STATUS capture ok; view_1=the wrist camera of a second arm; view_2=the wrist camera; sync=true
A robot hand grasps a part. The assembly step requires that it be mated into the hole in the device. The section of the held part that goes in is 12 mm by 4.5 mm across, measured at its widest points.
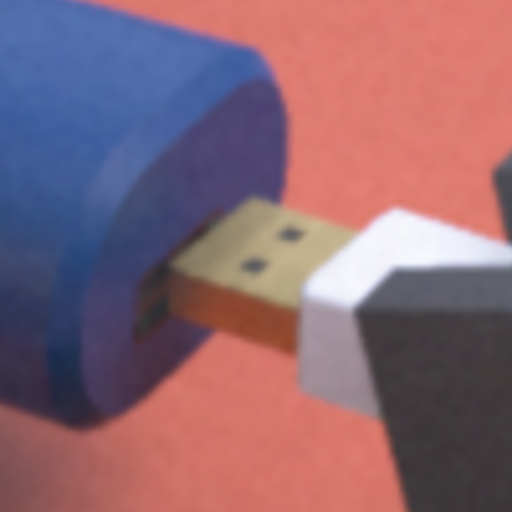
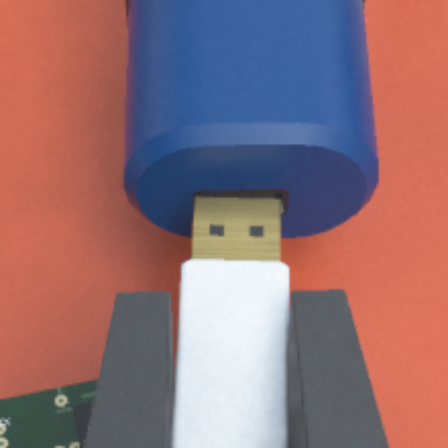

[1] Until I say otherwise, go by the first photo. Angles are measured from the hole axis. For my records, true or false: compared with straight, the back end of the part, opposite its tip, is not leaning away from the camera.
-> True
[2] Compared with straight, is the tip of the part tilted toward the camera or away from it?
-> The tip is tilted 2.7° away from the camera.
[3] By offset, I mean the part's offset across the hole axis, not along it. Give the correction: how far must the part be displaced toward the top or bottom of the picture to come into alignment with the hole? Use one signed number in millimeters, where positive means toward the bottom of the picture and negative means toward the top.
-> +2 mm
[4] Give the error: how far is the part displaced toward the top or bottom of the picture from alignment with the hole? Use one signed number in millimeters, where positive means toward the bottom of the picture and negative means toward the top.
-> -2 mm
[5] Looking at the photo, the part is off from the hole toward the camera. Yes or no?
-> Yes
